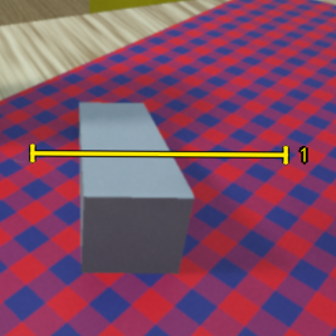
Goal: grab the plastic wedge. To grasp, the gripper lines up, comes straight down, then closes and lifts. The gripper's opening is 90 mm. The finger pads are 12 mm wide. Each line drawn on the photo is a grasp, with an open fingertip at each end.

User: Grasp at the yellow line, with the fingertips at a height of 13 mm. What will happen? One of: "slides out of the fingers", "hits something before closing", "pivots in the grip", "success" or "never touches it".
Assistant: success
